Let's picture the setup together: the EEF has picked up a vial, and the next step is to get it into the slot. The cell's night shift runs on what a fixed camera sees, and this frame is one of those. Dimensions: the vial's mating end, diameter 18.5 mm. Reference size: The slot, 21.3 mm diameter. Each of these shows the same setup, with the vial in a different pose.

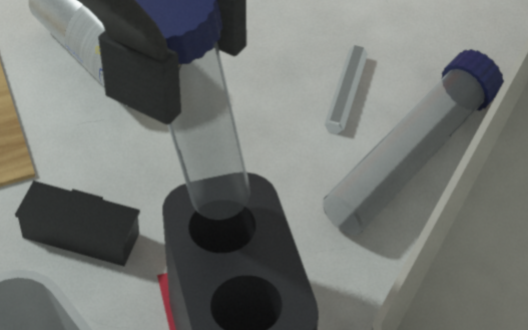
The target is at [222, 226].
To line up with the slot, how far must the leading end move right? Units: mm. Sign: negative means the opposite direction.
+0.2
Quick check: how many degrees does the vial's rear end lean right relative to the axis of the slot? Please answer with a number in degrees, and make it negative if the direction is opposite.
-7
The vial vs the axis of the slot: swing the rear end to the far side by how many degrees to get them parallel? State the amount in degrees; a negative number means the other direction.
+10
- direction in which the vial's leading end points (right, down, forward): [0.06, 0.62, 0.78]

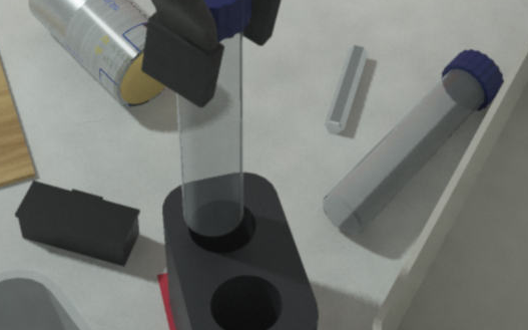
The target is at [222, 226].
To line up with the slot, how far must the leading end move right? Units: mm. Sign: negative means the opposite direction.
+2.6
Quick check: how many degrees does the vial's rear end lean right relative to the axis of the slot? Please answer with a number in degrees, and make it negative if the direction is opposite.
0
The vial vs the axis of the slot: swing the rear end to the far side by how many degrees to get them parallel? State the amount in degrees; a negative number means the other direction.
0
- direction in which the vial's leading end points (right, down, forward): [-0.05, 0.75, 0.66]

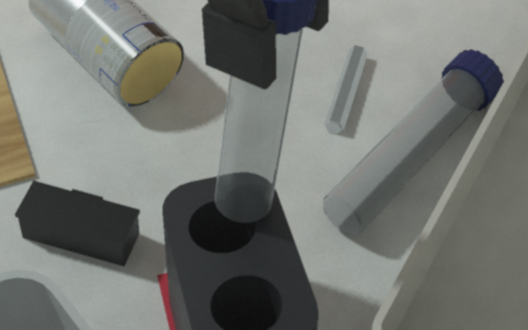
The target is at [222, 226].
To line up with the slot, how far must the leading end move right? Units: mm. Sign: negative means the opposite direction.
-6.7
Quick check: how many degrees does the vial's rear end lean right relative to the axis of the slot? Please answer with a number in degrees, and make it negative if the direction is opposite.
+6
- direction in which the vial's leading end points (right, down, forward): [-0.15, 0.75, 0.65]

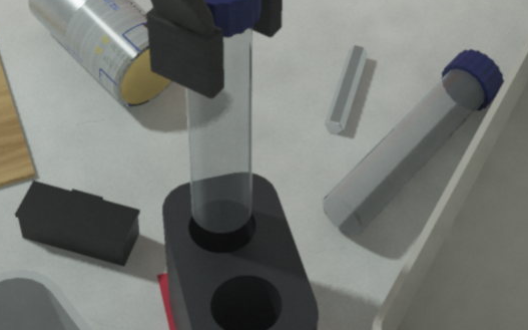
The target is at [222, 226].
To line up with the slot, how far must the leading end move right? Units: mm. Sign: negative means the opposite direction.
0.0
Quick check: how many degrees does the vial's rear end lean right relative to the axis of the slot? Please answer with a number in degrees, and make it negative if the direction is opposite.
0
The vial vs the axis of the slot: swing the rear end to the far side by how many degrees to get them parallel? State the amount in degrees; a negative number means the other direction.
0
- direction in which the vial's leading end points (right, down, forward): [-0.05, 0.75, 0.66]
